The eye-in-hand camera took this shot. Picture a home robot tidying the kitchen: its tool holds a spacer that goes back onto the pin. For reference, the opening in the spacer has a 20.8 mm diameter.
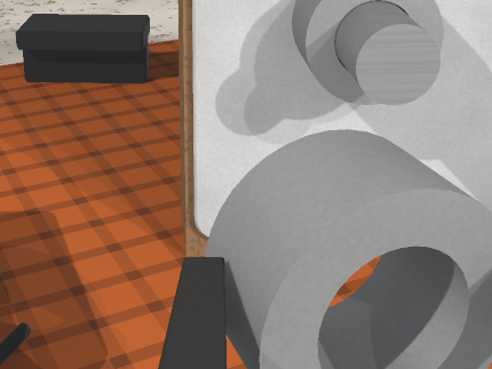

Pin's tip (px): (398, 65)
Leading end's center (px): (321, 246)
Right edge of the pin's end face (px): (440, 64)
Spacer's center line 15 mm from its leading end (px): (377, 305)
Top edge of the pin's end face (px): (401, 23)
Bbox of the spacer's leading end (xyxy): [203, 128, 429, 355]
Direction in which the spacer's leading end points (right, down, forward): [-0.34, -0.28, 0.90]
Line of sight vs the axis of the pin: 26 deg
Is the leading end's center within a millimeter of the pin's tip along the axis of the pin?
No
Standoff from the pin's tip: 73.7 mm
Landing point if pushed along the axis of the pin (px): (250, 70)
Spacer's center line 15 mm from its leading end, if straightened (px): (348, 312)
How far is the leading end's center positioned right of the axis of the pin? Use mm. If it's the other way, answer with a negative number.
-34.1
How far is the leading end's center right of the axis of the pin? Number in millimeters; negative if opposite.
-34.1
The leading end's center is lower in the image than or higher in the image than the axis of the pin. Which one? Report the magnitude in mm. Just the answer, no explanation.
0.0 mm
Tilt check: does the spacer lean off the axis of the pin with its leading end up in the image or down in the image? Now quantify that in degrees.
Down, 1 deg
